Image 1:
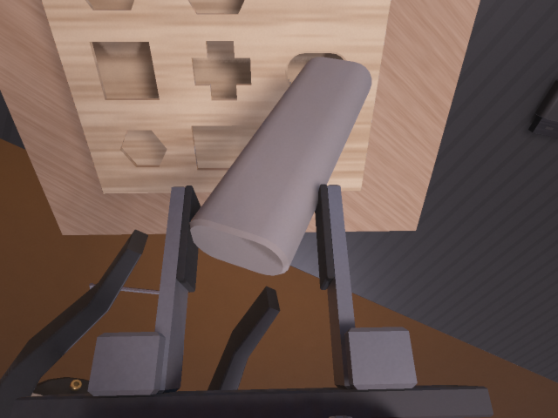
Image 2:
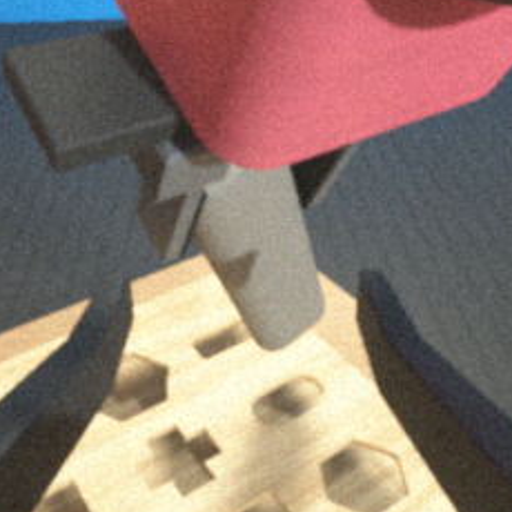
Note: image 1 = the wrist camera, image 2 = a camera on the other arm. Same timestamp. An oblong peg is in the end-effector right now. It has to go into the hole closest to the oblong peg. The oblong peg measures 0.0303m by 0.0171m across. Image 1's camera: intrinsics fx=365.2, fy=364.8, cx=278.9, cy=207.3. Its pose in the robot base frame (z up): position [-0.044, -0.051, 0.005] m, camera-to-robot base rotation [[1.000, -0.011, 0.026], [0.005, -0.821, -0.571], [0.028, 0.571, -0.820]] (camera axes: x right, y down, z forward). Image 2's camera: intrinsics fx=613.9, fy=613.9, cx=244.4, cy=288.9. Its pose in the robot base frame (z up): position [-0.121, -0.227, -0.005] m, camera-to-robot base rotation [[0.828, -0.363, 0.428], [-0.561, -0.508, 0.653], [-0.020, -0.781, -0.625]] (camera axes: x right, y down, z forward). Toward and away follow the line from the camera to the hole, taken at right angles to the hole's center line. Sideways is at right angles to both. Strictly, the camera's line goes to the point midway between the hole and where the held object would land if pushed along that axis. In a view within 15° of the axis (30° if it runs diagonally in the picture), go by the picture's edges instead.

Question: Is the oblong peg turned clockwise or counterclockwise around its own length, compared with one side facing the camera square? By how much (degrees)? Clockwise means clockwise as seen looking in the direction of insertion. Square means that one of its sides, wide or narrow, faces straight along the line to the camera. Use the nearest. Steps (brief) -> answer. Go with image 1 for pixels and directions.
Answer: Across its leading end, its midline runs from (307, 72) to (369, 82)
Square to the camera, that would run from (309, 60) to (364, 93)
So it's rolled about 24° counterclockwise
Answer: Counterclockwise, 24 deg
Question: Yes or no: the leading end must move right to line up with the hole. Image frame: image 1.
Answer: No
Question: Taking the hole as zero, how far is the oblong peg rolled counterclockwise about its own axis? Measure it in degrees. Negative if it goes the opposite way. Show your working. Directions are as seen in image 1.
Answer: Across its leading end, its midline runs from (307, 72) to (369, 82)
Matched to the hole, that would run from (307, 72) to (369, 82)
So it's rolled about 0°
Answer: 0
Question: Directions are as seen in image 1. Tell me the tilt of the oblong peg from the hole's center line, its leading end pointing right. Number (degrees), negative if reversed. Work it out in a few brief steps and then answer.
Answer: Leading end at (337, 77)
50 mm back along its center line: (296, 146)
If it were straight, that would be at (362, 121)
The difference has a component of 70.9 px left
At about 3.07 px/mm, that's 70.9 / 3.07 = 23.1 mm
Its rear end leans asin(23.1 / 50) = 28° that way, so its leading end points right
Answer: 28
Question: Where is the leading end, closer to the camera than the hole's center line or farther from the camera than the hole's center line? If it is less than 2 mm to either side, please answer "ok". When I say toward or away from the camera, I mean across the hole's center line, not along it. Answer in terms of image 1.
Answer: Closer
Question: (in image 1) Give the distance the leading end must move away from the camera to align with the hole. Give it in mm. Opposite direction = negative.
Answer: 3.3
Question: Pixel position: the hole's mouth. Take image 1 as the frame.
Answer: (316, 71)
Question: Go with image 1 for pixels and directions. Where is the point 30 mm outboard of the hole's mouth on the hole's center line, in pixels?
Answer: (324, 89)
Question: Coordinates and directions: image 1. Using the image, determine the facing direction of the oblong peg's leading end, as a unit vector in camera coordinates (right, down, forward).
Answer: [0.38, -0.70, 0.61]
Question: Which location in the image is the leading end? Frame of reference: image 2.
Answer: (288, 319)
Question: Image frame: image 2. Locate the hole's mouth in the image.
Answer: (287, 398)
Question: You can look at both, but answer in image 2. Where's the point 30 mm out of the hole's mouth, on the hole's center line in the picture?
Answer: (289, 343)
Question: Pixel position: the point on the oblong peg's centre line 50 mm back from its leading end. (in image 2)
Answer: (261, 254)
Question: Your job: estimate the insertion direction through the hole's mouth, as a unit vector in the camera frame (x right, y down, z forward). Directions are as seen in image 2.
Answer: [0.02, 0.78, 0.62]
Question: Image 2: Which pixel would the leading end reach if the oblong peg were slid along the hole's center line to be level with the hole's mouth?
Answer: (286, 383)
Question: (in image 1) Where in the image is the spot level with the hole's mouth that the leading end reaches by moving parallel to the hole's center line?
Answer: (326, 58)
